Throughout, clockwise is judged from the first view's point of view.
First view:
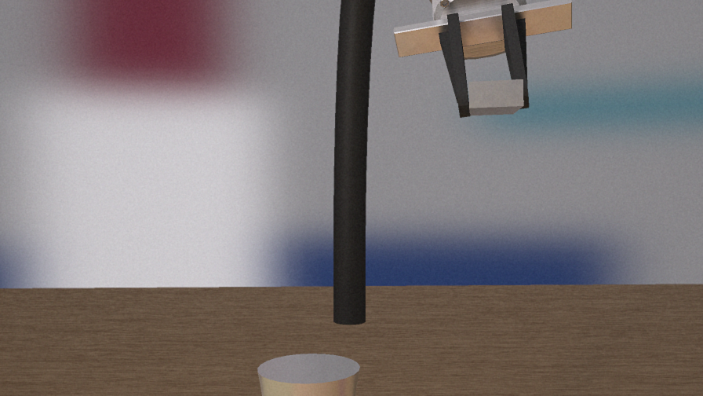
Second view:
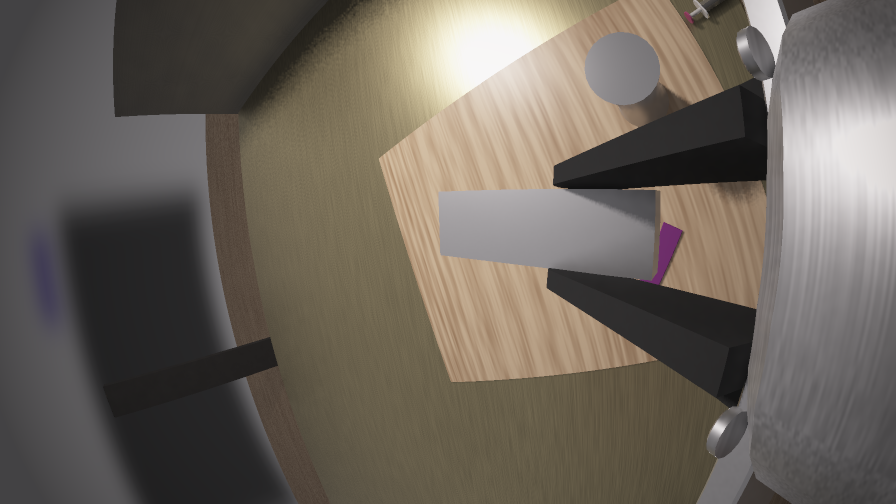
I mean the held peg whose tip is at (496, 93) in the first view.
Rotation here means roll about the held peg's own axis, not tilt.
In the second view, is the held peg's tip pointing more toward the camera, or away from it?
away
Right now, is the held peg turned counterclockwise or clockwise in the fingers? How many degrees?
clockwise, 6.2°
